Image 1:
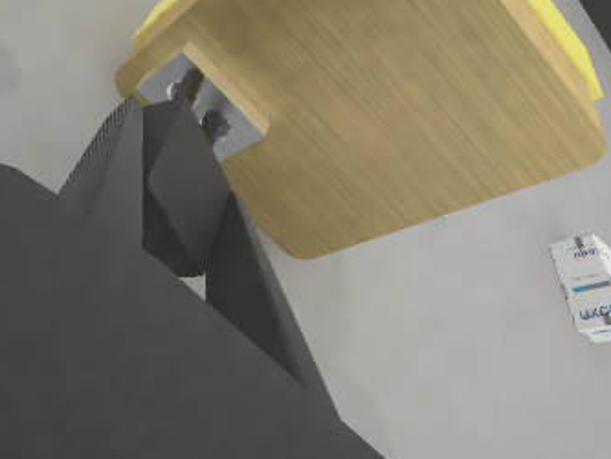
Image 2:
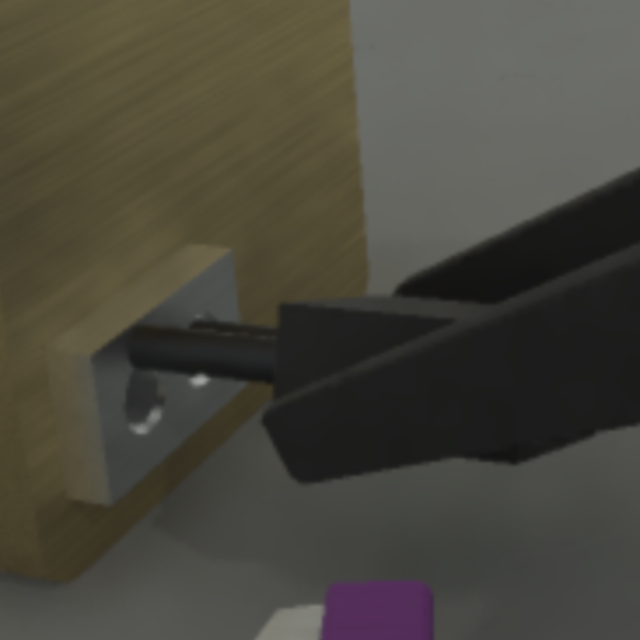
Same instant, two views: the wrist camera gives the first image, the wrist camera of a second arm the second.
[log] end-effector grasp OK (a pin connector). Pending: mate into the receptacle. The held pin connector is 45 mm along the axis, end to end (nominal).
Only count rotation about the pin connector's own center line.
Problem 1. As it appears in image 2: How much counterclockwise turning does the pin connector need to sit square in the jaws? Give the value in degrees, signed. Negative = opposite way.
21
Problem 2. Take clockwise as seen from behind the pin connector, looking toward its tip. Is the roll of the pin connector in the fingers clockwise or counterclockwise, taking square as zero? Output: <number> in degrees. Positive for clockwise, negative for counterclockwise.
21
